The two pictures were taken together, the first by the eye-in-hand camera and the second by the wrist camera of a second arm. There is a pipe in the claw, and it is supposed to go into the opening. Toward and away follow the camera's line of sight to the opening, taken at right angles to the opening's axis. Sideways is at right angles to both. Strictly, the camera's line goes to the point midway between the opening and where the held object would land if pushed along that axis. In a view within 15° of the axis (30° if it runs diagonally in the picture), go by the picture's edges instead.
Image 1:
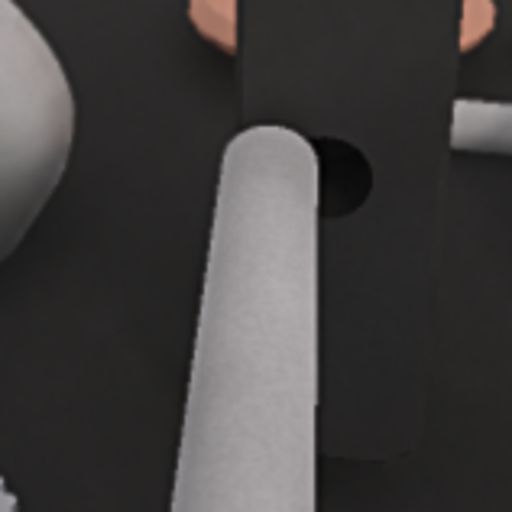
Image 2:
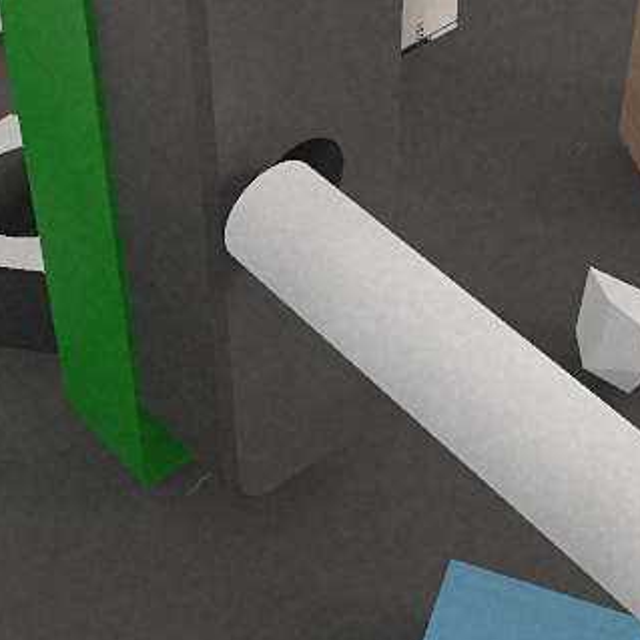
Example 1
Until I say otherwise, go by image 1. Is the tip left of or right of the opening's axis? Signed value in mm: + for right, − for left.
-8.2
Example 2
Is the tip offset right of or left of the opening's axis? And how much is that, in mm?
8.2 mm left
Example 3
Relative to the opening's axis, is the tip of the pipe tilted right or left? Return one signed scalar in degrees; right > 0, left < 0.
-1
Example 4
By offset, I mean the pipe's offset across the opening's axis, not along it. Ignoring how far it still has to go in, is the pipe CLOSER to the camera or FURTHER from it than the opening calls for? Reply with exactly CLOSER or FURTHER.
CLOSER
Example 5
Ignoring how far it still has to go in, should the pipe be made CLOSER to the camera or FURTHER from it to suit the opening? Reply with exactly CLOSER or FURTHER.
FURTHER
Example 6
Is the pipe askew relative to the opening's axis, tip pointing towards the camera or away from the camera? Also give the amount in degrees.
3° towards
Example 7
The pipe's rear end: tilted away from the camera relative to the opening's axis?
yes
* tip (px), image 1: (269, 166)
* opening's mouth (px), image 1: (324, 178)
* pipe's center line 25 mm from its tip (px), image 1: (261, 270)
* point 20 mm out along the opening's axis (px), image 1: (322, 251)
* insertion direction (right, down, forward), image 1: [0.20, -0.42, 0.88]
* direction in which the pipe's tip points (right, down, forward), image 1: [0.18, -0.48, 0.86]
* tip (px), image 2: (270, 210)
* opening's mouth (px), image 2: (300, 188)
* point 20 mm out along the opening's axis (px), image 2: (413, 276)
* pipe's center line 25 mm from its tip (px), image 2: (421, 338)
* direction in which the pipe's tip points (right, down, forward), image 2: [-0.63, -0.50, 0.59]
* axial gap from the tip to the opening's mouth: 4.2 mm
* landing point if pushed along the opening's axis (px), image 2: (248, 192)
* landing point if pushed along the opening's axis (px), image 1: (271, 153)
